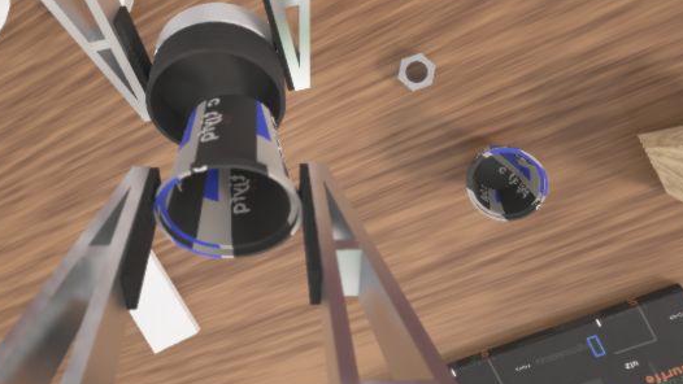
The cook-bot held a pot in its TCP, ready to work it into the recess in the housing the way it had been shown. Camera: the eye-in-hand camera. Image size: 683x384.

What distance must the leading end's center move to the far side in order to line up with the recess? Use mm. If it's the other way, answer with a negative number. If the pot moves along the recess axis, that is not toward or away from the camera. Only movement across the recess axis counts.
1.4

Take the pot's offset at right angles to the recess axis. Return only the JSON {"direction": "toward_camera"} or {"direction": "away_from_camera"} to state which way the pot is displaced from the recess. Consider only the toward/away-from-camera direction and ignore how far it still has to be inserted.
{"direction": "toward_camera"}

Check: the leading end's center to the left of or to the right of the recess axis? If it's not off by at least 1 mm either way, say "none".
Right

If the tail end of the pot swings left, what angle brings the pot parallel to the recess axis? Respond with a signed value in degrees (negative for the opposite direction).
0
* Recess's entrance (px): (216, 105)
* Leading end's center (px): (232, 127)
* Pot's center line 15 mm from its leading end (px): (230, 169)
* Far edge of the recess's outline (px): (213, 151)
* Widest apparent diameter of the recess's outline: 131 px
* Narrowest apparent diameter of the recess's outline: 99 px
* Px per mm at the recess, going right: 3.6
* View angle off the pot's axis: 43°
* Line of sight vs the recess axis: 41°

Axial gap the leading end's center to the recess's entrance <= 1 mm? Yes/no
No
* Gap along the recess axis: 10.2 mm
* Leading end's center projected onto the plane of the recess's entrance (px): (233, 102)
